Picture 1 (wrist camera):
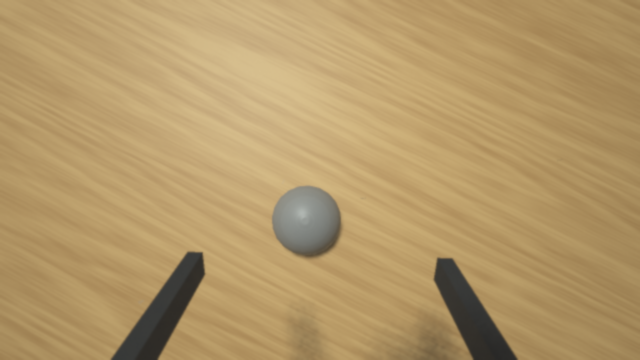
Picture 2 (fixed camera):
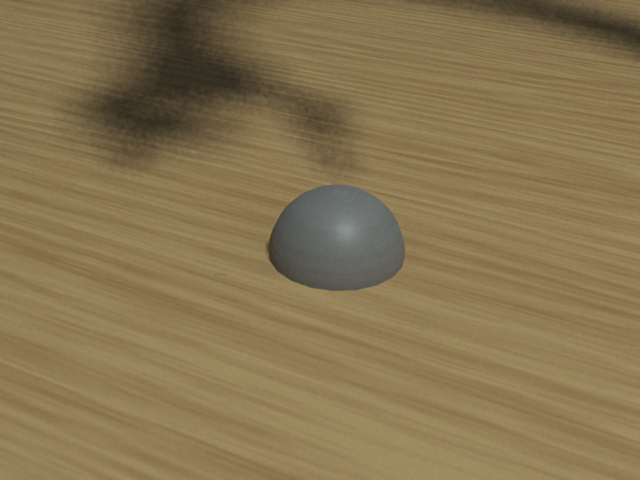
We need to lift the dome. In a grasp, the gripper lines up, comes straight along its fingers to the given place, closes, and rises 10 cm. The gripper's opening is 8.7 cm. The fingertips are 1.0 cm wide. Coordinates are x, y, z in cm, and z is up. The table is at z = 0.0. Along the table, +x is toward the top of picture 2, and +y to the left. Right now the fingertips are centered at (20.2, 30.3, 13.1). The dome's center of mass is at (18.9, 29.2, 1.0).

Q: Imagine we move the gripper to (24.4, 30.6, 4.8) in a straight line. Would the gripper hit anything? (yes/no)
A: no
